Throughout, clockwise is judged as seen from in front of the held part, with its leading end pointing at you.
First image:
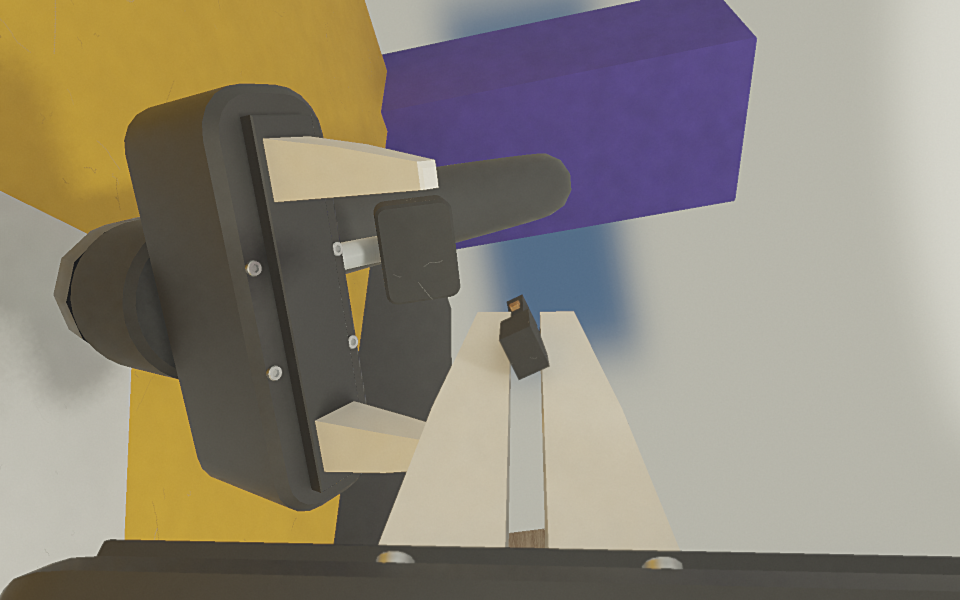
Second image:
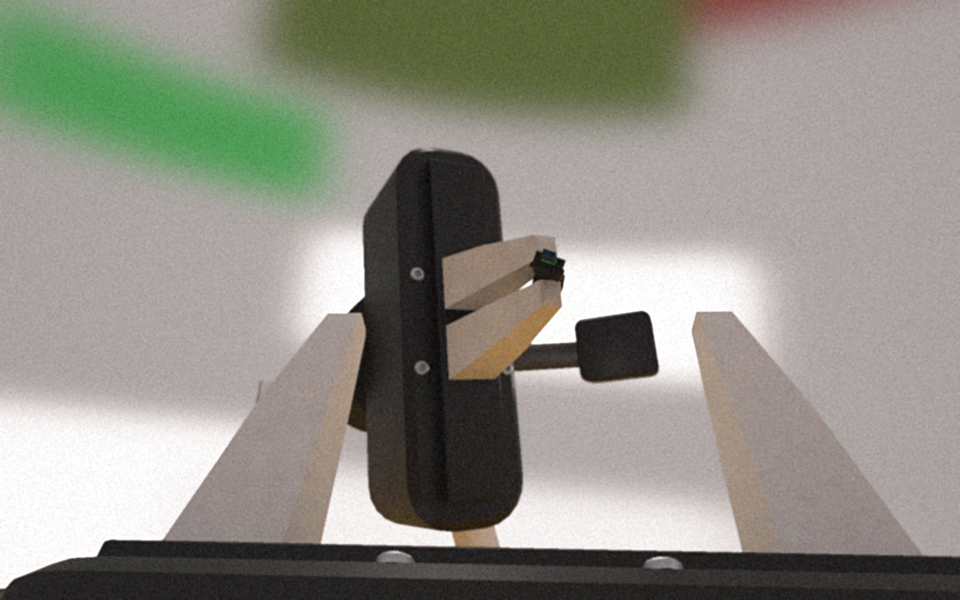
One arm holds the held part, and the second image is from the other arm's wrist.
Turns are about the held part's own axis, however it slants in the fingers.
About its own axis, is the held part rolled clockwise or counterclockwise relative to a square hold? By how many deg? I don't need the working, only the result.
clockwise, 25°
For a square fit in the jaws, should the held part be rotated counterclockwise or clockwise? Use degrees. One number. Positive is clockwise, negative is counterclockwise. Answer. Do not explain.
-25
